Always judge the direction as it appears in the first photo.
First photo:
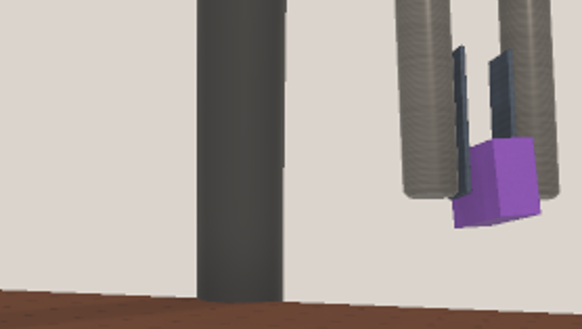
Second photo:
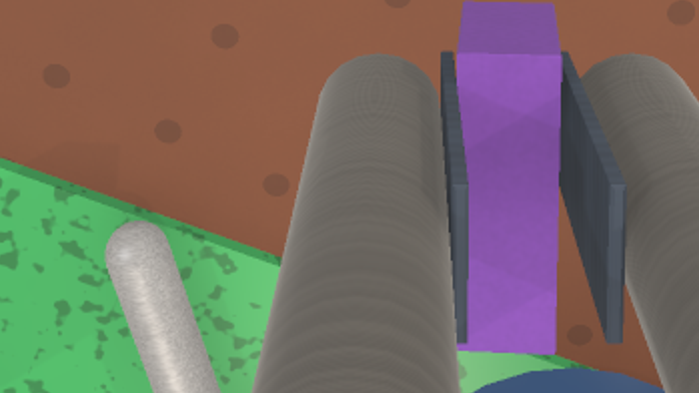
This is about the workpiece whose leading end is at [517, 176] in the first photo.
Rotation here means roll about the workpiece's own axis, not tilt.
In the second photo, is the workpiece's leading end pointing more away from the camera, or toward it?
Away
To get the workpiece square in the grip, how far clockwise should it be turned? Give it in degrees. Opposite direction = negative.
4
